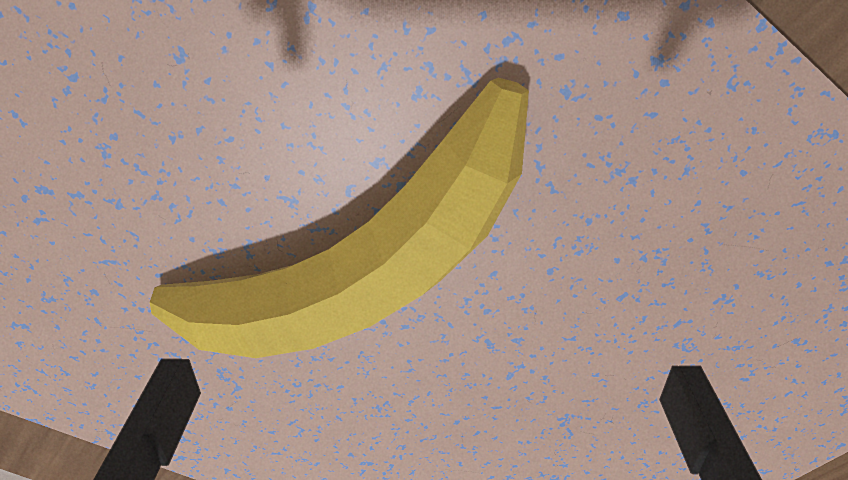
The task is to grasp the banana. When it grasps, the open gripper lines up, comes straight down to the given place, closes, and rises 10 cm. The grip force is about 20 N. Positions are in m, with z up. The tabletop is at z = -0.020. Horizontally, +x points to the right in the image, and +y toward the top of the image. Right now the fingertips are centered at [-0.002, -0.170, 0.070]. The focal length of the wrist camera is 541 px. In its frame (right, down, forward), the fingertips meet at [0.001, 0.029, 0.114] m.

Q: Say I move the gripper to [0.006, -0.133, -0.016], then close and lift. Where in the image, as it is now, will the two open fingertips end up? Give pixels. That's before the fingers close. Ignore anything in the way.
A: [296, 75] and [622, 78]

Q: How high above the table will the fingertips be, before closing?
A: 0.004 m

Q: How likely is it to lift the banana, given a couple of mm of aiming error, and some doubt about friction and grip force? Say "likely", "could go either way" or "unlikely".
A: could go either way
